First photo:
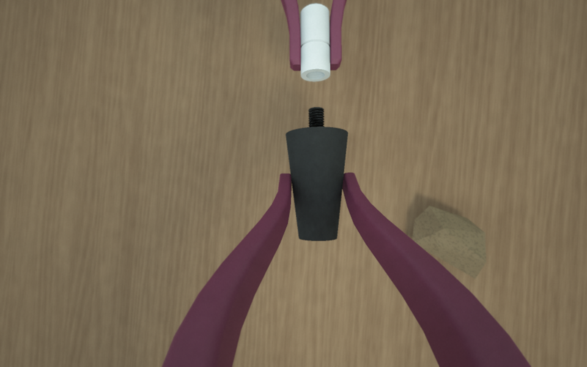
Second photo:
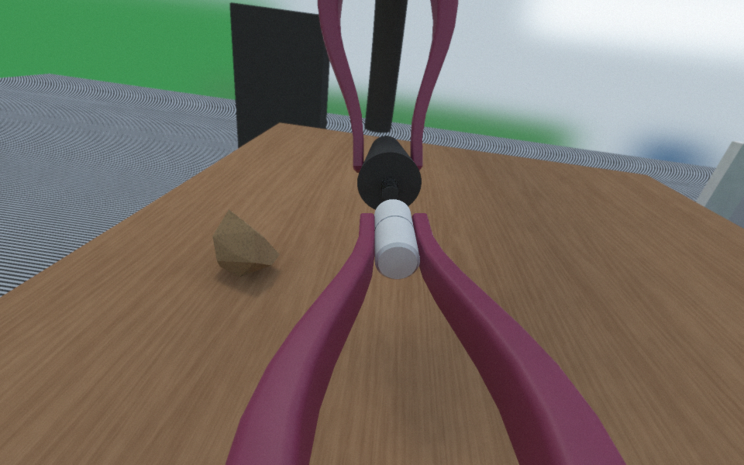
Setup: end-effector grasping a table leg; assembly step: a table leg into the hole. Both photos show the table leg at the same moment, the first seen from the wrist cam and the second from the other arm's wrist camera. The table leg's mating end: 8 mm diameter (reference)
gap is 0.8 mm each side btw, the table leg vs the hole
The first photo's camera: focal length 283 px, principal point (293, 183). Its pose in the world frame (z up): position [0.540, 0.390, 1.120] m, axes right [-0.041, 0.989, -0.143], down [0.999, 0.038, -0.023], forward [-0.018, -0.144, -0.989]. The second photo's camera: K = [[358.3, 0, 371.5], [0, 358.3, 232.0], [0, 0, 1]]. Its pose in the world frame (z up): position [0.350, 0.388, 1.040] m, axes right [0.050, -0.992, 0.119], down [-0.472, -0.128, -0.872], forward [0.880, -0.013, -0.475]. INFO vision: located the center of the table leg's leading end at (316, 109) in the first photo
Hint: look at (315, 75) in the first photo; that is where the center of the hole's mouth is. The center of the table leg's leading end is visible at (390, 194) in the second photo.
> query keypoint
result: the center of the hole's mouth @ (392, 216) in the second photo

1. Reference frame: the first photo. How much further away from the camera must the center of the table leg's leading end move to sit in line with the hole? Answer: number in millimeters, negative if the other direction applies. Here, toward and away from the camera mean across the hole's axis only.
1.5
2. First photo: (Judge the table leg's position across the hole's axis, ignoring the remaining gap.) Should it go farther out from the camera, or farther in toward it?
Farther out from the camera, 1.5 mm.
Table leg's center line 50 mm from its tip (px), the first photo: (317, 209)
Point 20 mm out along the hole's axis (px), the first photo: (316, 114)
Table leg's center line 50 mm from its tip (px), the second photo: (386, 158)
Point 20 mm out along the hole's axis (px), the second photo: (390, 195)
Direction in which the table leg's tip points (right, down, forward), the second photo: [0.00, 0.50, -0.87]
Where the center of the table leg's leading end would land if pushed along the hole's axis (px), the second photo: (392, 212)
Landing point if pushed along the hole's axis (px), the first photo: (315, 74)
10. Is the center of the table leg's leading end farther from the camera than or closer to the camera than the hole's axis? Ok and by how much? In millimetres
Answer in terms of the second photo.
Closer, 1.5 mm
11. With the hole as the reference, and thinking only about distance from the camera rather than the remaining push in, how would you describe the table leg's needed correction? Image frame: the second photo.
Further from the camera
